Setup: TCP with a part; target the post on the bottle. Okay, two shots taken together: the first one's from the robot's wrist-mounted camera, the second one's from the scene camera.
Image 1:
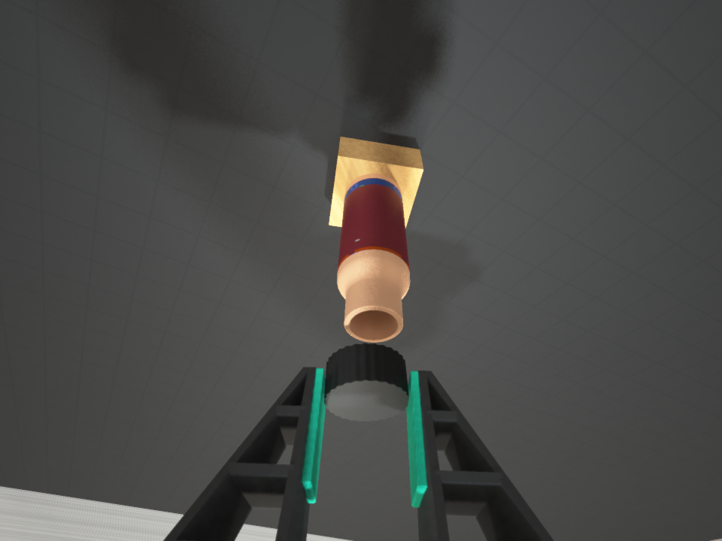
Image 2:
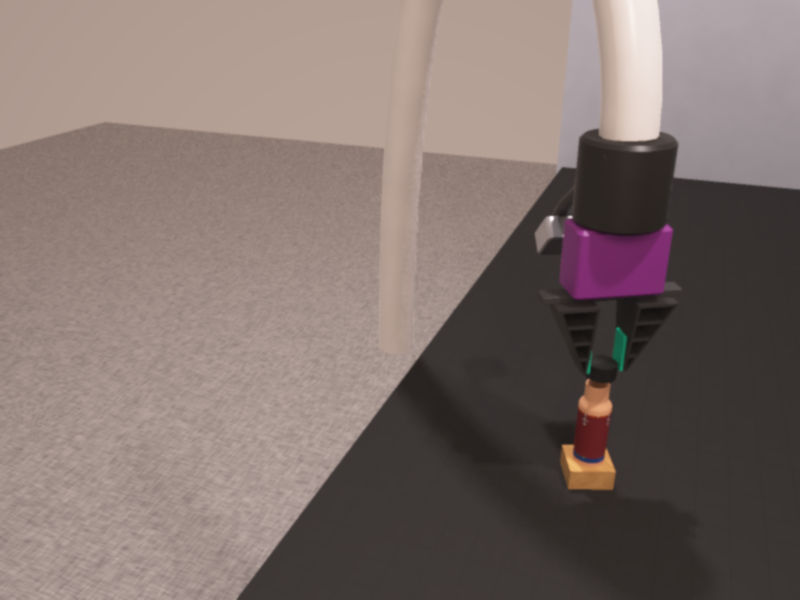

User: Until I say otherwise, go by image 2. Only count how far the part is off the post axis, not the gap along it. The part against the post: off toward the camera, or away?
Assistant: toward the camera
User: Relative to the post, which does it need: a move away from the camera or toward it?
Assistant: away
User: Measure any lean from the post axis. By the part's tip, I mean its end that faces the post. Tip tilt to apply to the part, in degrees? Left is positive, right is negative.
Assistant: -2°
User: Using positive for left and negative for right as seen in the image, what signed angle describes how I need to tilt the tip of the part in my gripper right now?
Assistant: -2°
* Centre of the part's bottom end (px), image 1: (365, 366)
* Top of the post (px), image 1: (373, 325)
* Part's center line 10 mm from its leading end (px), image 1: (366, 394)
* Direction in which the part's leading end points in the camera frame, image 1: [-0.01, -0.70, 0.72]
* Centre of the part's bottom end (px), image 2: (599, 375)
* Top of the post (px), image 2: (598, 383)
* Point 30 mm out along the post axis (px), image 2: (602, 352)
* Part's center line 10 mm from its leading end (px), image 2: (601, 364)
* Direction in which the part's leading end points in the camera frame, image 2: [-0.04, 0.91, 0.41]
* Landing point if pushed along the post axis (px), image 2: (598, 387)
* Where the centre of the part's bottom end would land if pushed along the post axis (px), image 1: (366, 337)
